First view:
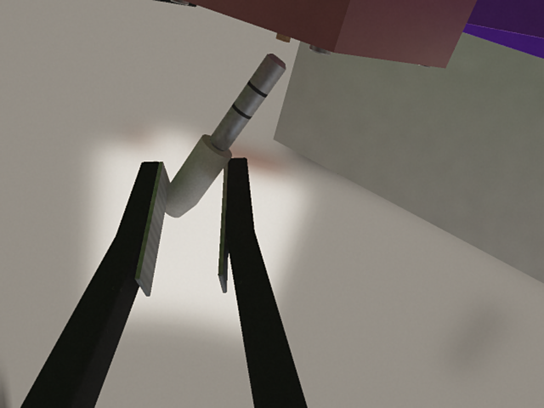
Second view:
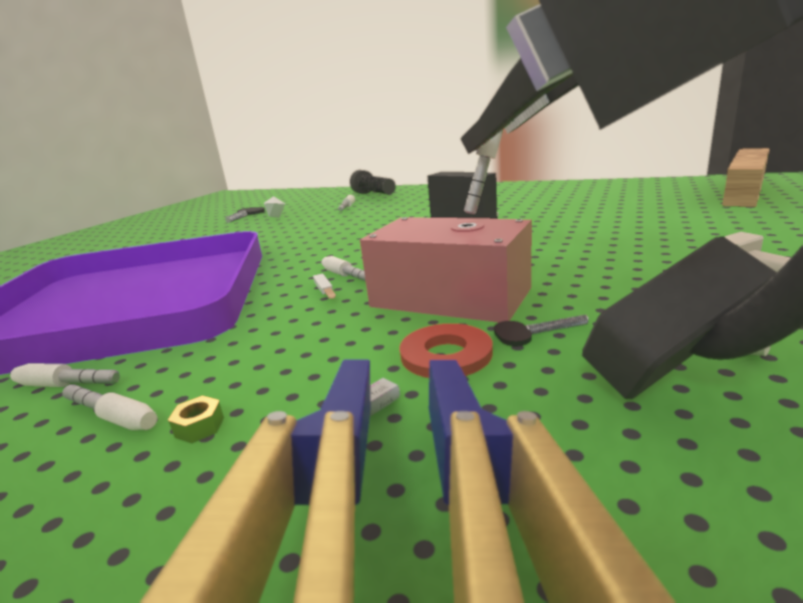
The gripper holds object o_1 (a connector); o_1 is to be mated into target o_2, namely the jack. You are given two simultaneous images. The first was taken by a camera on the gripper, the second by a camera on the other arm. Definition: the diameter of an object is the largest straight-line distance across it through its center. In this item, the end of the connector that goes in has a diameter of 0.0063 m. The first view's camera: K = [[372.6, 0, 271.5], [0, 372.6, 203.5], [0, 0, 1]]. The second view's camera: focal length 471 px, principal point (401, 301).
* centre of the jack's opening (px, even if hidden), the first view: (288, 31)
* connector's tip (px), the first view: (278, 58)
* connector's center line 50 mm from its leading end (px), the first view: (182, 194)
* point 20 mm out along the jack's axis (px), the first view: (269, 106)
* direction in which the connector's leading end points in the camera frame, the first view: [0.60, -0.71, -0.38]
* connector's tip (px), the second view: (469, 213)
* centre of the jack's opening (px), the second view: (467, 225)
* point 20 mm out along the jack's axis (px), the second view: (465, 188)
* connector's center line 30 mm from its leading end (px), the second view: (485, 156)
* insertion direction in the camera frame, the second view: [0.11, 0.92, 0.39]
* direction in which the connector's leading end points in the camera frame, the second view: [-0.24, 0.94, 0.23]
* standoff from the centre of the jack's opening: 6.8 mm
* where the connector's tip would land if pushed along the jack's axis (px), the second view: (470, 225)
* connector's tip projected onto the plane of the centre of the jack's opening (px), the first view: (285, 31)
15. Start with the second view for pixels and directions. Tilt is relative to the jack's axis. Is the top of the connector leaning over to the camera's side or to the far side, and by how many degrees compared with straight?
To the far side, 12 degrees.
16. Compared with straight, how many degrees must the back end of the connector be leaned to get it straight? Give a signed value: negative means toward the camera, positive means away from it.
-12°
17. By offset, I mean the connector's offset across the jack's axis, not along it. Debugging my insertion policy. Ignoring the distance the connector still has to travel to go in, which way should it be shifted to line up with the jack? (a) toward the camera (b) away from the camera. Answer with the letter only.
b
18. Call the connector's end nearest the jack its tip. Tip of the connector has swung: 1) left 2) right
1
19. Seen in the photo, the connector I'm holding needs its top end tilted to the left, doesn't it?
Yes
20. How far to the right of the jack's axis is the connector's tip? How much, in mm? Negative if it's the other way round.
1.6
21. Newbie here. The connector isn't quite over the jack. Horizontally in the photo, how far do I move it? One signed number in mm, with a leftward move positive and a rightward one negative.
+1.6 mm
